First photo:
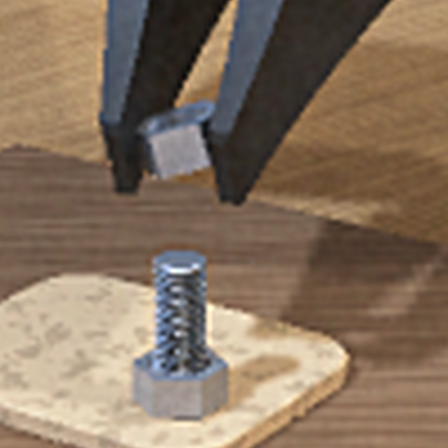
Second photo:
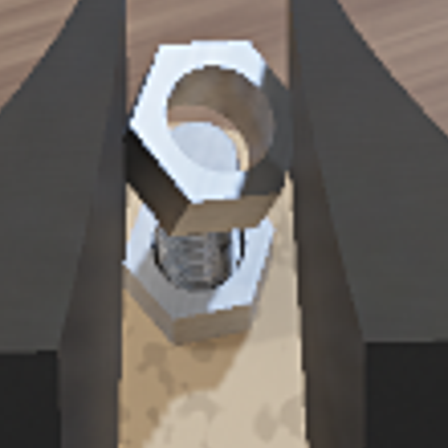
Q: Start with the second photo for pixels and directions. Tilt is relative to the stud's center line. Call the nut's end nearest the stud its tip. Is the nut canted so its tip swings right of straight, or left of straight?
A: Left
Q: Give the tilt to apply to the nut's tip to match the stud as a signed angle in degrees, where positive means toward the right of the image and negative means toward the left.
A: +17°
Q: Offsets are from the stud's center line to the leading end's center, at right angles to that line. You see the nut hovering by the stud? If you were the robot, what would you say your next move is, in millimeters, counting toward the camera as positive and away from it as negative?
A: -4.6 mm
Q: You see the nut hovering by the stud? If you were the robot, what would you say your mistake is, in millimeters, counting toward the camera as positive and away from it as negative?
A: +4.6 mm
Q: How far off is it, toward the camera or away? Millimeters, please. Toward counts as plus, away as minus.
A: +4.6 mm
